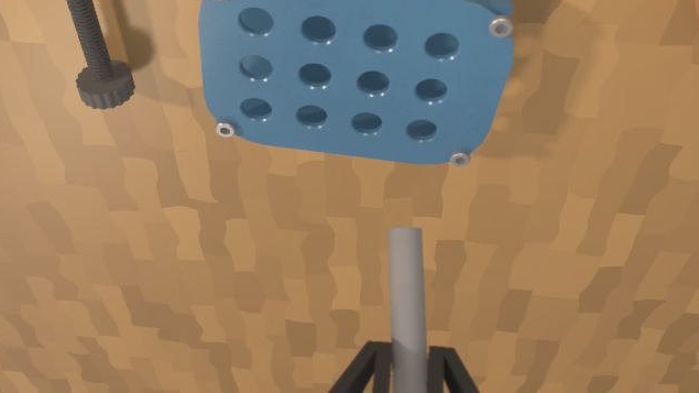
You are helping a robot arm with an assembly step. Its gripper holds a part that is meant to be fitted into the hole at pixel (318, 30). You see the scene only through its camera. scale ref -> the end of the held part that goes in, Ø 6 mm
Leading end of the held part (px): [404, 228]
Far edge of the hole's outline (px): [318, 43]
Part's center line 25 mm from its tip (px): [410, 381]
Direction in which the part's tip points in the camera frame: [-0.03, -0.97, 0.24]
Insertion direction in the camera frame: [0.06, -0.69, 0.72]
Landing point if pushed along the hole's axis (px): [412, 35]
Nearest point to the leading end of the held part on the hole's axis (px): [281, 221]
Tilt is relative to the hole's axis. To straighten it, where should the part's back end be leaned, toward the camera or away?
It should be leaned toward the camera.
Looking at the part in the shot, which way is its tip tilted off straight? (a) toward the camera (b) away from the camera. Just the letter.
a
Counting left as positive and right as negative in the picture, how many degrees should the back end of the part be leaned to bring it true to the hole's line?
8°
